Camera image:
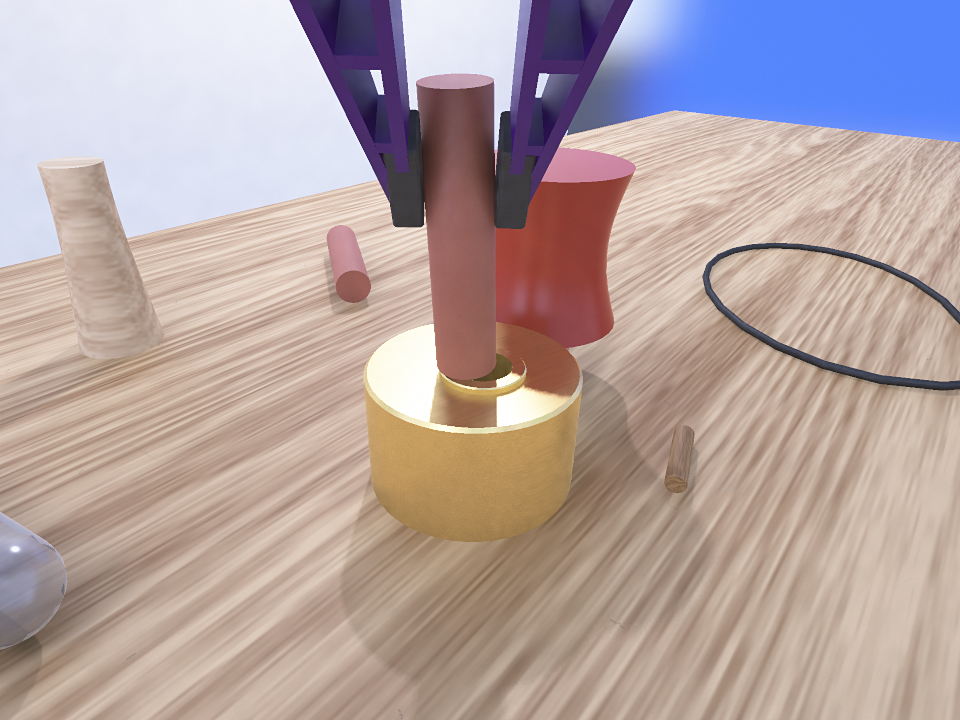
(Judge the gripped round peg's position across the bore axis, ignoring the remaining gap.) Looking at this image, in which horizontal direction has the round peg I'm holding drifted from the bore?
To the left.
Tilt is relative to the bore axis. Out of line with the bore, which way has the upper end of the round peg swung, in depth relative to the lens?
Toward the lens
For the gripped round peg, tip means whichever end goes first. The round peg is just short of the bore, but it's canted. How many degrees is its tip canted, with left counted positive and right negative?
-2.4°
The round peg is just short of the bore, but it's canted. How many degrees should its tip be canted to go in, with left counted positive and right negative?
+2.4°
